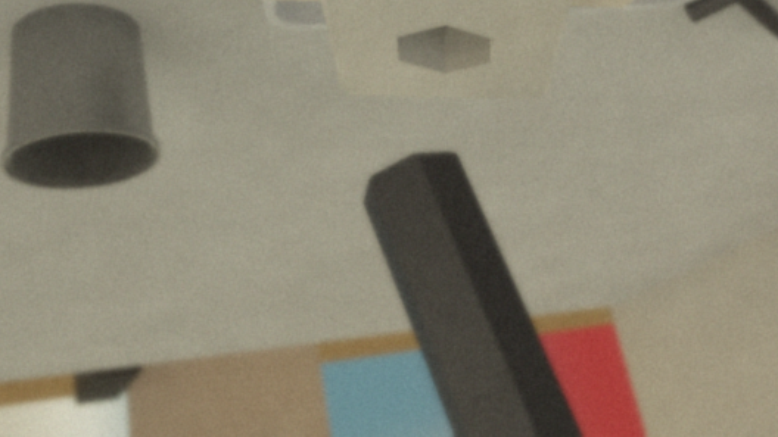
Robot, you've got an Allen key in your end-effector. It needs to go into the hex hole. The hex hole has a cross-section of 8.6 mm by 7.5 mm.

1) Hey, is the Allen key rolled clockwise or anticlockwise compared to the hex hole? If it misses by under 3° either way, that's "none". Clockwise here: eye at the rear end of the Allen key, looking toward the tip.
Clockwise
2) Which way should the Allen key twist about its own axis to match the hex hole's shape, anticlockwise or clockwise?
Anticlockwise
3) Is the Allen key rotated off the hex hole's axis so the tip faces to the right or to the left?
Left
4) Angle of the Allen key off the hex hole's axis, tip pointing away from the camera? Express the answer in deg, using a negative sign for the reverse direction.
+1
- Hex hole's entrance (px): [444, 50]
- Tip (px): [407, 172]
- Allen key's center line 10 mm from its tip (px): [459, 297]
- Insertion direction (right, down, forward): [0.02, -0.90, 0.43]
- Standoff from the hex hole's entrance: 10 mm
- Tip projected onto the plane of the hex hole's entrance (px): [412, 49]
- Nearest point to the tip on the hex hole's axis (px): [442, 173]
